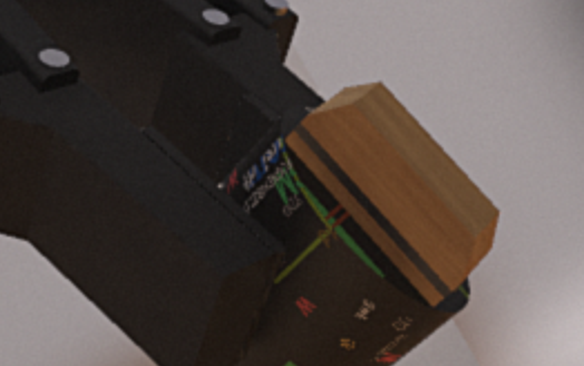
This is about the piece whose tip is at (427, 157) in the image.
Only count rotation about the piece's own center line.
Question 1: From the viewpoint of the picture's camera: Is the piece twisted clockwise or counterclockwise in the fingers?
counterclockwise

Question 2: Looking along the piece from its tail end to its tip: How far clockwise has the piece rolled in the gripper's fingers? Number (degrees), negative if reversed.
12.2

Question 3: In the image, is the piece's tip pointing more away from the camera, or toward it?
toward

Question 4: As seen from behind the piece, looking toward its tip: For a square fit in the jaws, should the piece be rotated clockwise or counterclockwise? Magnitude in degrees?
counterclockwise, 12.2°

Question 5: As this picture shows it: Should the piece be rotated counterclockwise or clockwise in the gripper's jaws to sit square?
clockwise
